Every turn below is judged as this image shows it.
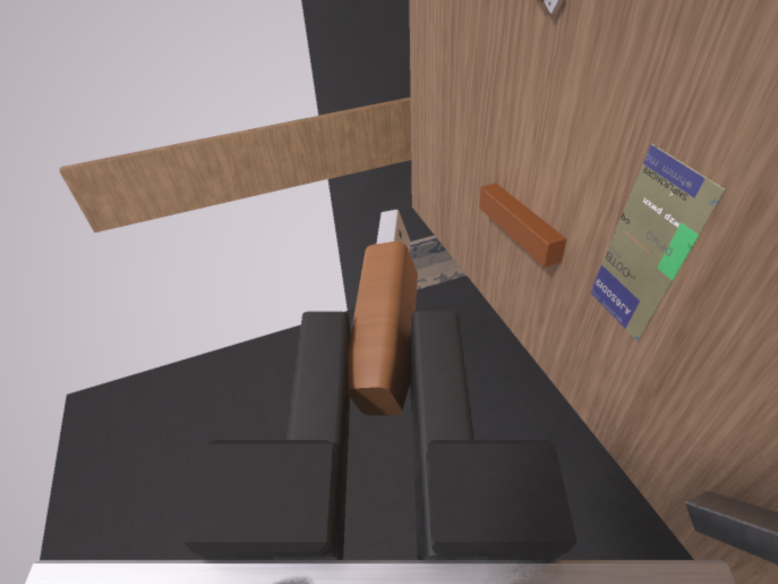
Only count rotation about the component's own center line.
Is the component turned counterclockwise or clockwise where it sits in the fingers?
Counterclockwise
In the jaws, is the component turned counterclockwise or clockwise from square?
Counterclockwise
